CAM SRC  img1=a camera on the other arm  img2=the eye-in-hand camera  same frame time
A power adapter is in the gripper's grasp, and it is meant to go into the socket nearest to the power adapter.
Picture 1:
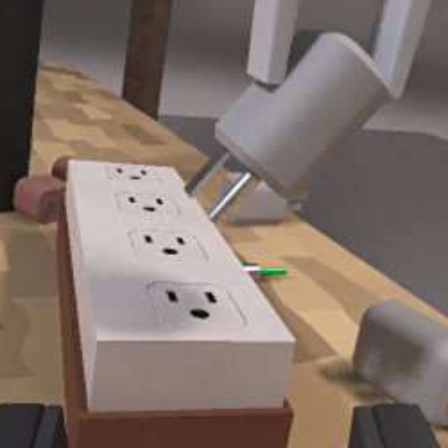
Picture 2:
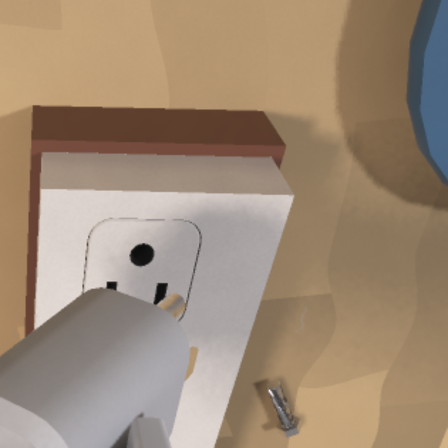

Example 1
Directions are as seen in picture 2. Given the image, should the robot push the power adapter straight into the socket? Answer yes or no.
No. Tilt the power adapter's rear end 32.5° right and 13.2° farther from the camera, pivoting on its tip. Shift the power adapter 4.8 mm left and 4.8 mm farther from the camera. Then slide it straight in.
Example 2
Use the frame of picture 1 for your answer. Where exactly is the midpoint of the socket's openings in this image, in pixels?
(195, 304)
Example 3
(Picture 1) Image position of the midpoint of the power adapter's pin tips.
(206, 213)
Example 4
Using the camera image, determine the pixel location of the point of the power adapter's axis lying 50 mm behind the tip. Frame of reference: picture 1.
(325, 81)
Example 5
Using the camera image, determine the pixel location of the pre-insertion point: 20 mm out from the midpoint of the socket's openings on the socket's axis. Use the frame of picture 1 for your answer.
(204, 244)
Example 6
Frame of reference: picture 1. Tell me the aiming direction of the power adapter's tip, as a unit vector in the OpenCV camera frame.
[-0.67, 0.74, 0.07]
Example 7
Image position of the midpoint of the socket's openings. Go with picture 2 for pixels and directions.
(138, 277)
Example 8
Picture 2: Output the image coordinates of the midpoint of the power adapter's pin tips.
(170, 328)
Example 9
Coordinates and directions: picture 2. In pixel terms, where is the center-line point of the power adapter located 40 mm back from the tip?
(65, 426)
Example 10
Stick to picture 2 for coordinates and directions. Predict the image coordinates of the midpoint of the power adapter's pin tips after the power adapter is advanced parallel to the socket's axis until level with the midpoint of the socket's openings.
(154, 254)
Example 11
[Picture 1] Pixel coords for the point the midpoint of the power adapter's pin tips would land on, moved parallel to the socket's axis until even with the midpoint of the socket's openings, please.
(190, 314)
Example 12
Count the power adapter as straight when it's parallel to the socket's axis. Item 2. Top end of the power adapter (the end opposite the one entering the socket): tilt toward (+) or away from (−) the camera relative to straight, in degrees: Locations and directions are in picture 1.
-11.6°
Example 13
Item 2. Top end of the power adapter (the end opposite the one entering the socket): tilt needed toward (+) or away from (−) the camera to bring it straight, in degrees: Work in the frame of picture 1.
11.6°
